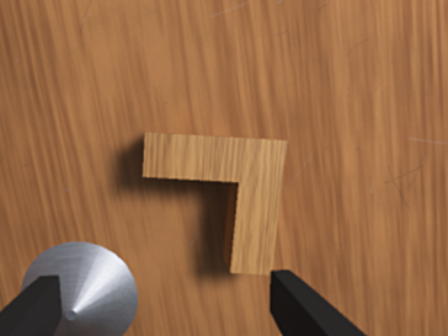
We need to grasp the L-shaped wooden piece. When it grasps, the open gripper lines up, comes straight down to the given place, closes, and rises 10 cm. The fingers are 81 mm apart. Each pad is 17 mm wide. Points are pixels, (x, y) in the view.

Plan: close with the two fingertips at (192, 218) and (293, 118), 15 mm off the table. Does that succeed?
Yes
